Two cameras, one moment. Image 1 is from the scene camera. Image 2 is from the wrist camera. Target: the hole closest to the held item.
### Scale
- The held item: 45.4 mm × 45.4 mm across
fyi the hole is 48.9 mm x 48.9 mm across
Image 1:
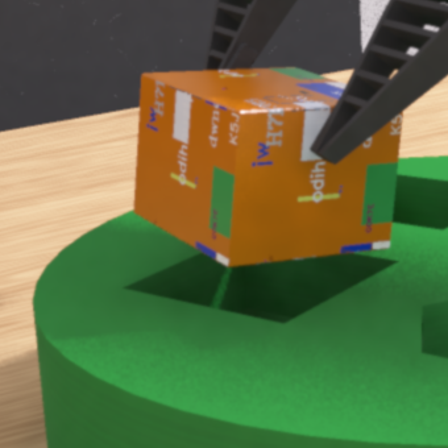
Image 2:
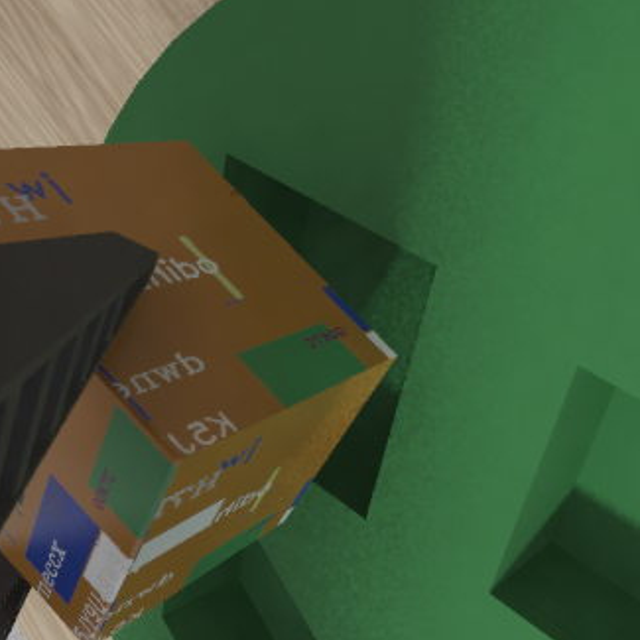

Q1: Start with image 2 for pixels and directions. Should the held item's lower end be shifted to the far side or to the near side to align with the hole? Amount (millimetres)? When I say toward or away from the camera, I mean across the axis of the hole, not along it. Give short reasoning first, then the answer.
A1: Image 2: leading end at (242, 347), hole at (296, 338)
Image 1: leading end at (258, 230), hole at (261, 274)
Let g be the gap along the axis, d the offset away from image 2's camera, and s the offset downward in image 2
s ≈ -0.1 mm
In image 2 it looks 8.5 mm out along the axis: 0.76 g + 0.65 d = 8.5
In image 1 it looks 10.7 mm out along the axis: 0.95 g - 0.33 d - 0.02 s = 10.7
Solving: g = 11.2 mm, d = -0.1 mm
So: 0.1 mm to the far side

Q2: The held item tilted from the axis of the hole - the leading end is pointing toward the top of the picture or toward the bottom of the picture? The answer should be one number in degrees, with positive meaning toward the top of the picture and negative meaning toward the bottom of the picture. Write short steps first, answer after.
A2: Leading end at (242, 347)
20 mm back along its center line: (127, 388)
If it were straight, that would be at (118, 370)
The difference has a component of 19.5 px toward the bottom of the picture
At about 7.26 px/mm, that's 19.5 / 7.26 = 2.7 mm
Its back end leans asin(2.7 / 20) = 8° that way, so its leading end points toward the top of the picture
So: 8

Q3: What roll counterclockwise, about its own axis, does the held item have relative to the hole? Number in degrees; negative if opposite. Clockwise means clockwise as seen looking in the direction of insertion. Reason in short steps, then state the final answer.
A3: Across its leading end, its midline runs from (150, 251) to (336, 446)
Matched to the hole, that would run from (144, 291) to (350, 410)
So it's rolled about 21° clockwise
So: -21

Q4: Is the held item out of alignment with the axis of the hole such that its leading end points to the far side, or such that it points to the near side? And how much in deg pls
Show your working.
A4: Leading end at (242, 347)
20 mm back along its center line: (127, 388)
If it were straight, that would be at (118, 370)
The difference has a component of 1.8 px to the near side
At about 3.98 px/mm, that's 1.8 / 3.98 = 0.5 mm
Its back end leans asin(0.5 / 20) = 1° that way, so its leading end points to the far side
So: 1° to the far side

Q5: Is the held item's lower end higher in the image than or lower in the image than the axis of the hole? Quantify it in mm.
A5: 0.1 mm higher

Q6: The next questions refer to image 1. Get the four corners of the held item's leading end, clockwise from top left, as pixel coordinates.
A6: (133, 213), (283, 199), (389, 249), (227, 268)

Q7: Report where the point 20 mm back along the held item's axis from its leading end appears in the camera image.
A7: (264, 151)

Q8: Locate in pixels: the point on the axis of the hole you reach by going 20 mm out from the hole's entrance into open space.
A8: (256, 196)

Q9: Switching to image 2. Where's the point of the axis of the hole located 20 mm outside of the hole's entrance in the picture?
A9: (193, 357)

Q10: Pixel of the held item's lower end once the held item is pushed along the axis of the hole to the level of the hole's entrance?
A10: (296, 337)

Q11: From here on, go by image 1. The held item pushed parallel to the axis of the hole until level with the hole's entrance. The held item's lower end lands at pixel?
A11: (260, 274)
